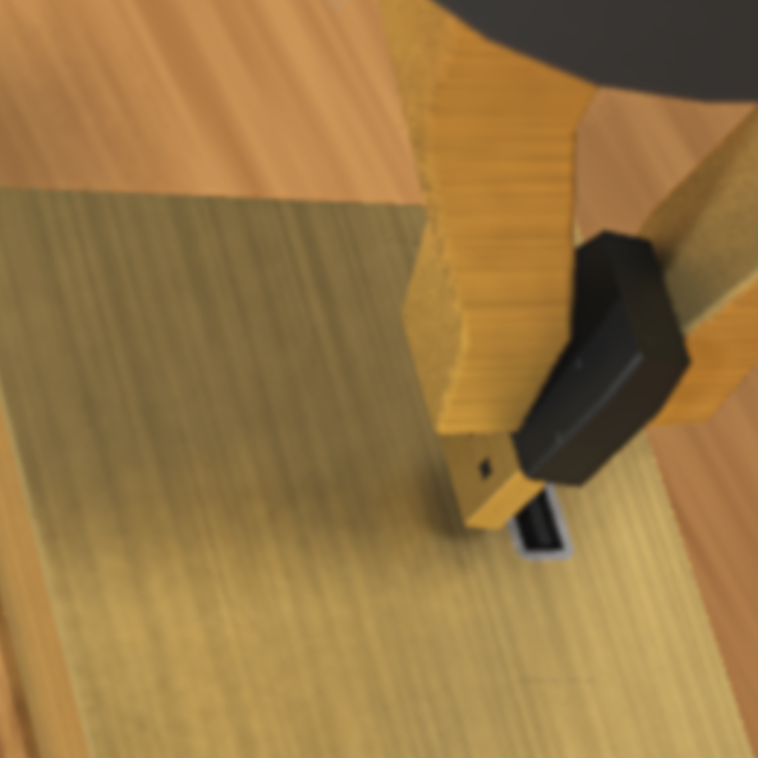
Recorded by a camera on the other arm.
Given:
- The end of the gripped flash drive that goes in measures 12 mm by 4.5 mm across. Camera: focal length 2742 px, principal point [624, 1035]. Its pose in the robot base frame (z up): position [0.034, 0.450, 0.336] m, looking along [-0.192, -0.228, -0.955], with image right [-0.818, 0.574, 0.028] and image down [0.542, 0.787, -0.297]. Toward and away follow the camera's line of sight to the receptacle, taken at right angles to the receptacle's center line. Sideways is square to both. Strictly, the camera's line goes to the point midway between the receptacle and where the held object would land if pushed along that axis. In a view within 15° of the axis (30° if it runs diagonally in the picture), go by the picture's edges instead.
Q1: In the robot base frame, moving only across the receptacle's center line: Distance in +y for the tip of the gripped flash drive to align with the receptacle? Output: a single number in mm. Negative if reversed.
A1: 3
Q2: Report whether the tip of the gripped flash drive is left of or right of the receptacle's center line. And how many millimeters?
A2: Left, 7 mm
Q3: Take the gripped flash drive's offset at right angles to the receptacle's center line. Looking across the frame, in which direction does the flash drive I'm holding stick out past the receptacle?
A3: To the left.
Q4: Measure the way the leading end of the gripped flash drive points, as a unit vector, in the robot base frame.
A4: [0.55, -0.18, -0.82]
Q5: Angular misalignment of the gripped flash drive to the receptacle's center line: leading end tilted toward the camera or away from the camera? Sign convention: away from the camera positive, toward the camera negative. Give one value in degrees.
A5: -8
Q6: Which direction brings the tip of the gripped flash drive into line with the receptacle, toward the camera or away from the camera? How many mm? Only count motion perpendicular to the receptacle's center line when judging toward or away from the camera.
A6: Away, 6 mm
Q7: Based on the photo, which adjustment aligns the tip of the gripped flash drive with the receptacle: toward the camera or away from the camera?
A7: Away
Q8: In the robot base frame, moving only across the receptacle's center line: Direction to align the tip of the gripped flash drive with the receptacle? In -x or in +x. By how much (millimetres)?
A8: -x, 7 mm
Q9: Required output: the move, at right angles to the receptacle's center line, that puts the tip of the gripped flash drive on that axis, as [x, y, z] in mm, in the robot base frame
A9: [-7.2, 3.2, -3.6]
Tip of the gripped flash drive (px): [467, 479]
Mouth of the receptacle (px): [529, 501]
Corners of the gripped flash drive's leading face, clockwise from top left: [435, 427], [470, 432], [499, 531], [463, 527]
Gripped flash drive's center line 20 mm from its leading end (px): [575, 369]
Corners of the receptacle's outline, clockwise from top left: [492, 450], [533, 450], [566, 551], [524, 552]
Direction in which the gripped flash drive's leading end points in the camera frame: [-0.58, 0.40, 0.71]
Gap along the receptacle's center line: 3 mm
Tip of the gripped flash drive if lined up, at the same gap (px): [541, 484]
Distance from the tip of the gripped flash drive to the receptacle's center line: 9 mm
